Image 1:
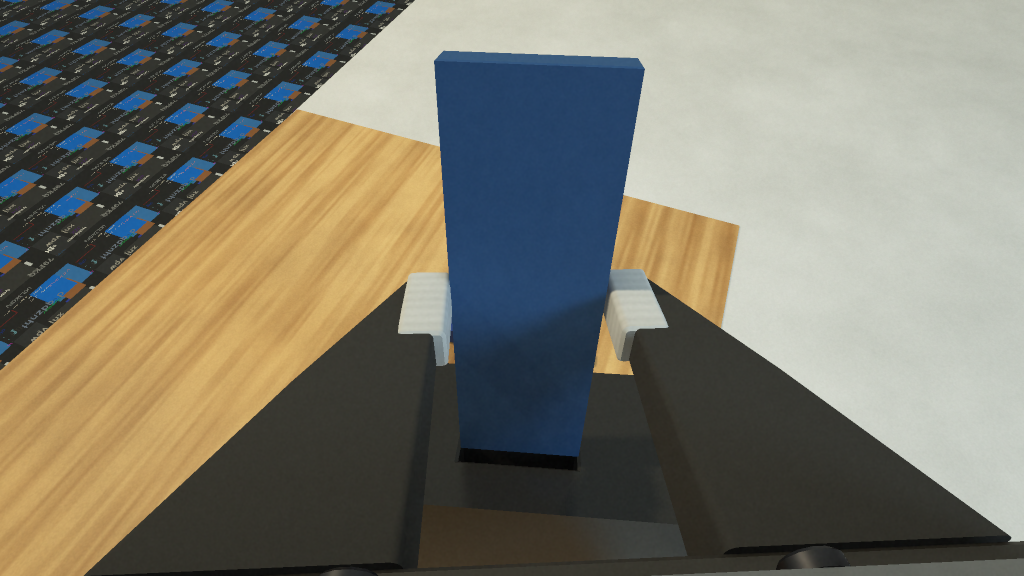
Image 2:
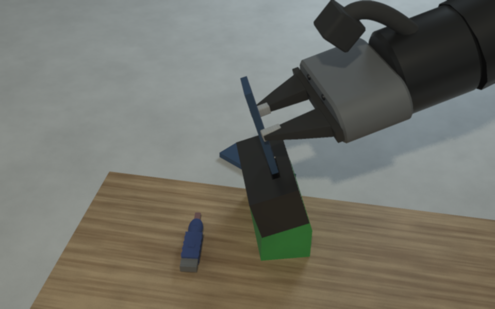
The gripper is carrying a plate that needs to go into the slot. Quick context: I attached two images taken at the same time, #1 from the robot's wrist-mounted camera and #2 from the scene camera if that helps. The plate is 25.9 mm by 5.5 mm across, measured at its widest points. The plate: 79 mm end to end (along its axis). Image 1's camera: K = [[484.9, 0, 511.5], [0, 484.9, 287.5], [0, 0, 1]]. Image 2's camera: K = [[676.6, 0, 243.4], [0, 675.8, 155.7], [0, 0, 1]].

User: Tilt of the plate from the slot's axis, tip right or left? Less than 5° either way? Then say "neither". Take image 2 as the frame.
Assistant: neither
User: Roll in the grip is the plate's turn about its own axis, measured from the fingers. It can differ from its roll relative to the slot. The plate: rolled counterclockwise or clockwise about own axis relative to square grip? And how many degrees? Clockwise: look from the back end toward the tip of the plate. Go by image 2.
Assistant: clockwise, 7.0°
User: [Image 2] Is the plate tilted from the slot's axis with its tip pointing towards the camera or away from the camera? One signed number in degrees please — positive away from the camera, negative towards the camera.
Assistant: -0.3
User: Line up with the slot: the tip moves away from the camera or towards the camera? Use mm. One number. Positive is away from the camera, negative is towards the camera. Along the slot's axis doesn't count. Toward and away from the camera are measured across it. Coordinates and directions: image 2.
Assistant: -0.3
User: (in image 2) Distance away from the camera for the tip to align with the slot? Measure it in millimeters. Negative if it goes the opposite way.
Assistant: -0.3
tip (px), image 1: (520, 442)
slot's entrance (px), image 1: (518, 451)
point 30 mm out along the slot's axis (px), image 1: (521, 357)
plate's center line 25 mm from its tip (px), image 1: (524, 362)
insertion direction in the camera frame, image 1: [-0.01, 0.80, 0.59]
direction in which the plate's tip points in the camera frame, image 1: [-0.02, 0.80, 0.59]
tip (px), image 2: (272, 164)
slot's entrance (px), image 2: (273, 168)
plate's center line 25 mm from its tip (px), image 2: (264, 140)
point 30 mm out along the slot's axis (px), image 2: (264, 140)
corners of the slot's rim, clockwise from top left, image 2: (267, 159), (274, 157), (280, 176), (272, 179)
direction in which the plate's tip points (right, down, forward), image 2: [0.28, 0.76, 0.59]
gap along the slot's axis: 4.0 mm
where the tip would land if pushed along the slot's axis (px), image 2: (274, 167)
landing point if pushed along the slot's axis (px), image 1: (519, 452)
